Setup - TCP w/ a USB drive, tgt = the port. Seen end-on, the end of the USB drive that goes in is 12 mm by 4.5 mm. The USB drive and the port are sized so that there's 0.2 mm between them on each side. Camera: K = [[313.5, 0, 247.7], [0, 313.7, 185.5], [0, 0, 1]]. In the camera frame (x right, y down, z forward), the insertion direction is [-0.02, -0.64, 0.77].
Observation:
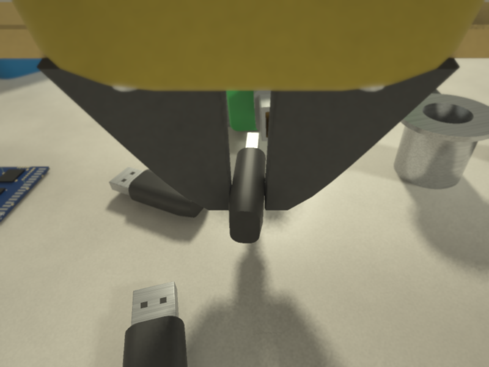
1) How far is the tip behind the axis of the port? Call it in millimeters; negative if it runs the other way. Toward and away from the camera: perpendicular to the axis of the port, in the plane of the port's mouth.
-2.0
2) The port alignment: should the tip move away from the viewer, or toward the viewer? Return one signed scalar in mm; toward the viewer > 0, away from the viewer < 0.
-2.0
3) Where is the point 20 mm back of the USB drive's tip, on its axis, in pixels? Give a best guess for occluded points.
(249, 179)
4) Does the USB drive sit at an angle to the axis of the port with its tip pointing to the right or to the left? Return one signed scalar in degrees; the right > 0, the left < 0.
5
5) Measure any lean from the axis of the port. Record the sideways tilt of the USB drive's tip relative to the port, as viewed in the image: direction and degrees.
Right, 5°
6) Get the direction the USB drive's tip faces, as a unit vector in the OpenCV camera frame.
[0.07, -0.63, 0.77]
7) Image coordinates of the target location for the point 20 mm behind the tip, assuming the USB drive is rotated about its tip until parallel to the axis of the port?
(255, 179)
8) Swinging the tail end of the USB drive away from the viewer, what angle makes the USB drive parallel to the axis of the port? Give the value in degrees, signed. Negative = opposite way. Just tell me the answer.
1
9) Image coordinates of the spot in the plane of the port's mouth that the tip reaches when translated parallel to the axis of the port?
(251, 123)
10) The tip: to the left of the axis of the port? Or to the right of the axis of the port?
left
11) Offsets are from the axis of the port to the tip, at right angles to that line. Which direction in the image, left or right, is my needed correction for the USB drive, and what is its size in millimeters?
Right, 8.2 mm
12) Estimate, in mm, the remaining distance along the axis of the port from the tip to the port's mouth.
18.3 mm
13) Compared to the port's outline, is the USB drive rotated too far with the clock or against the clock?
with
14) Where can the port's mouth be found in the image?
(271, 124)
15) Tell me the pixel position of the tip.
(253, 146)
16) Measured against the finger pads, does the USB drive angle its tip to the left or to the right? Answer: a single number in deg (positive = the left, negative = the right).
-4
